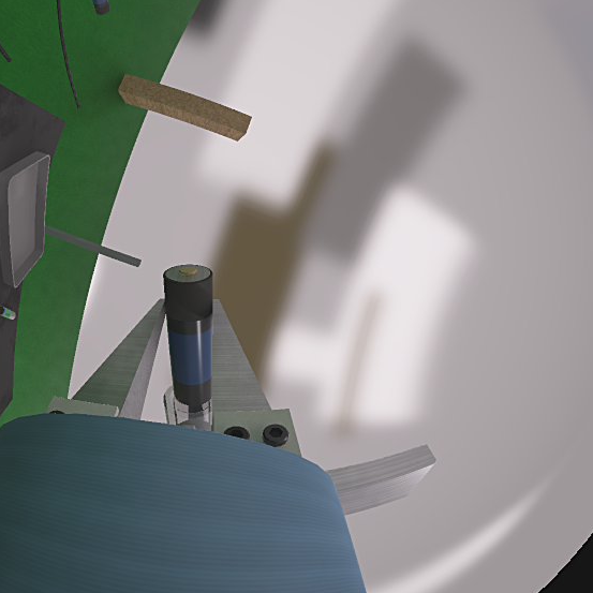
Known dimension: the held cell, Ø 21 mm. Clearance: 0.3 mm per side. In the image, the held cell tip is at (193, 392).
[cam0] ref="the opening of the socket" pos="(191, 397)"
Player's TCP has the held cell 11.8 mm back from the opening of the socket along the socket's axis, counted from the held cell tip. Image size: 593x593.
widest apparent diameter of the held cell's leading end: 39 px
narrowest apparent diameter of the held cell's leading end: 27 px
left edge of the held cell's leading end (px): (173, 393)
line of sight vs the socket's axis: 44°
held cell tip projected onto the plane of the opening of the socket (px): (194, 406)
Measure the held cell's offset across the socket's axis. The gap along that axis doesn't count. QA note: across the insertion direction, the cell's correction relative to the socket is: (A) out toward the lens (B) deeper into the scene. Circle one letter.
B
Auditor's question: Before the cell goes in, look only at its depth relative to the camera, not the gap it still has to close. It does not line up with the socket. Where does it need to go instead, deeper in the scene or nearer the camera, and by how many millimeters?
Deeper in the scene, 7.5 mm
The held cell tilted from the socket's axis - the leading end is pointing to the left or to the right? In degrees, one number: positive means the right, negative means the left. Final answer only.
0
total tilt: 0°
